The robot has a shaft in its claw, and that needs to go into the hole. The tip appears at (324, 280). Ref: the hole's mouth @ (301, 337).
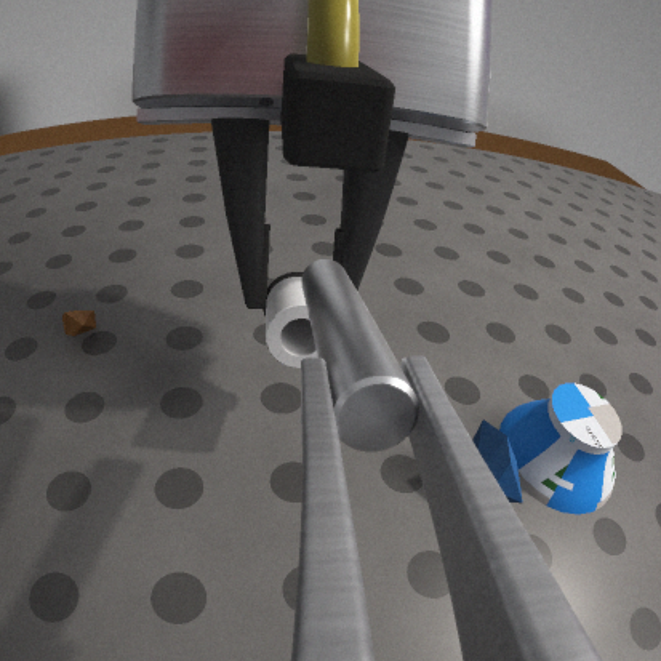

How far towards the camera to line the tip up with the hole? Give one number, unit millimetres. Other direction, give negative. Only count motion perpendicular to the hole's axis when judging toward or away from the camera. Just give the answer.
-24.3
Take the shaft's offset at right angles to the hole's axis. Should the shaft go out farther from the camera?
Yes
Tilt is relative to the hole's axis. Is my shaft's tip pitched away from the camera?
Yes.
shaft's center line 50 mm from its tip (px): (346, 336)
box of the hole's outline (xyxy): [280, 318, 322, 356]
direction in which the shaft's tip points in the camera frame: [0.00, -0.50, 0.86]
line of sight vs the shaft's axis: 17 degrees
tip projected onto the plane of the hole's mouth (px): (321, 271)
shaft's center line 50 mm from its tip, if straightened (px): (344, 350)
